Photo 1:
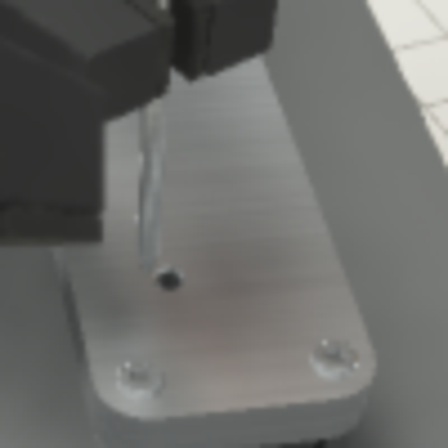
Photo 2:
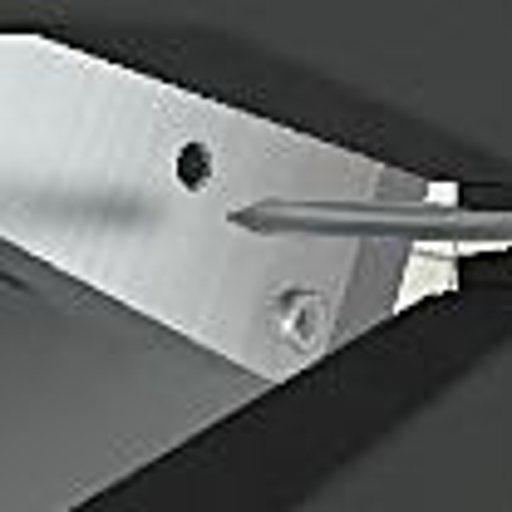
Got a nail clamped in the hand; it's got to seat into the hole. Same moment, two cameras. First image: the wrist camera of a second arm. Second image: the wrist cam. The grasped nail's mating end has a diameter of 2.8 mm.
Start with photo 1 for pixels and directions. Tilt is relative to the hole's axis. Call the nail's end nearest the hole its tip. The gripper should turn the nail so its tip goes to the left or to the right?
So the tip goes to the left.
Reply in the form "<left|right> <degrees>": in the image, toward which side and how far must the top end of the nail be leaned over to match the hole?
right 2
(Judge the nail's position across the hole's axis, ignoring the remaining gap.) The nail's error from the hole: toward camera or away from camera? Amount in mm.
Toward camera, 2.8 mm.
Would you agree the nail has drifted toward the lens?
Yes
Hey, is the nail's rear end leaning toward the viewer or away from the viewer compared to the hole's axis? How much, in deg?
5 deg away
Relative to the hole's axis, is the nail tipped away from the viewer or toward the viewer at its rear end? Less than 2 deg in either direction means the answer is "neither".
away
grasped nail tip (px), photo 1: [146, 274]
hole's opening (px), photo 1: [169, 278]
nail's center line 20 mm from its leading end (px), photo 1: [152, 142]
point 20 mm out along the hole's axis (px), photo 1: [181, 159]
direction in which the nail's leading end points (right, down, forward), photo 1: [0.01, 0.74, 0.68]
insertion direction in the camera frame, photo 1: [-0.02, 0.67, 0.74]
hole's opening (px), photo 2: [195, 165]
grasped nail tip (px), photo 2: [228, 217]
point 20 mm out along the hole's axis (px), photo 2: [398, 172]
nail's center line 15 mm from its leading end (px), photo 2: [369, 220]
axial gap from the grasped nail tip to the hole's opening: 3.3 mm
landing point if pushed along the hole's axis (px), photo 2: [197, 216]
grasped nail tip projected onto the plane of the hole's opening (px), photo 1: [145, 292]
